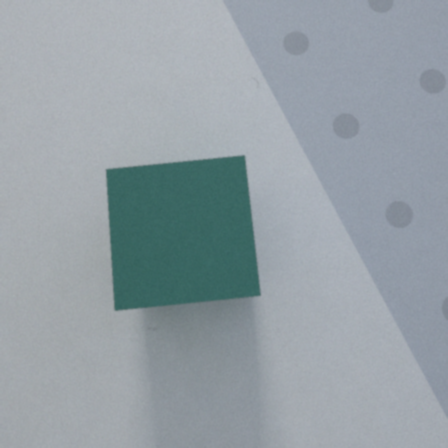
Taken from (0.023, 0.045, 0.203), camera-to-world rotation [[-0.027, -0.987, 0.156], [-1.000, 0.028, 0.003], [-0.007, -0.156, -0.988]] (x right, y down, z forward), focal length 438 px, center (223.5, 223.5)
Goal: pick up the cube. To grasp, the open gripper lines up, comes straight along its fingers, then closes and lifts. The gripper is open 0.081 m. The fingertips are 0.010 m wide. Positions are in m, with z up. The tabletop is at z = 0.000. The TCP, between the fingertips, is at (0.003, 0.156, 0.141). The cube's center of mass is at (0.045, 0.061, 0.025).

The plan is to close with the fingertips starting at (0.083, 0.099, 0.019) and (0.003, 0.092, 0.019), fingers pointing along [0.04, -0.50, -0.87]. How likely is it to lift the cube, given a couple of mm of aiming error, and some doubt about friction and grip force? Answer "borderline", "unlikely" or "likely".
unlikely
